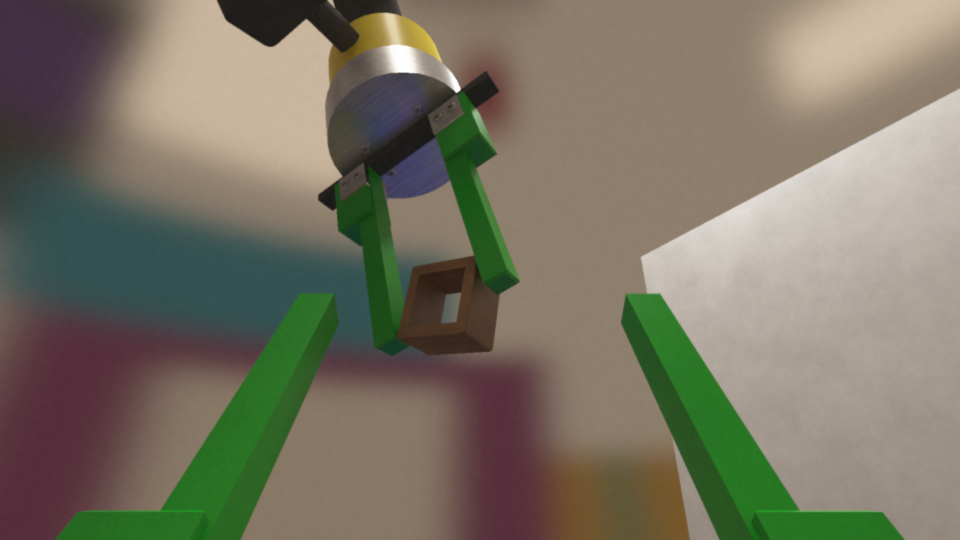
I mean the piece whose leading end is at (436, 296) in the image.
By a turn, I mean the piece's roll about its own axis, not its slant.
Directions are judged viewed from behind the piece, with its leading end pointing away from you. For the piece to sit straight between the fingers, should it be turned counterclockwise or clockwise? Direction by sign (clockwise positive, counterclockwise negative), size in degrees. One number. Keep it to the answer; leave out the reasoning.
25
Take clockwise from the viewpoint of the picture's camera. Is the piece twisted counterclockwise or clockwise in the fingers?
clockwise
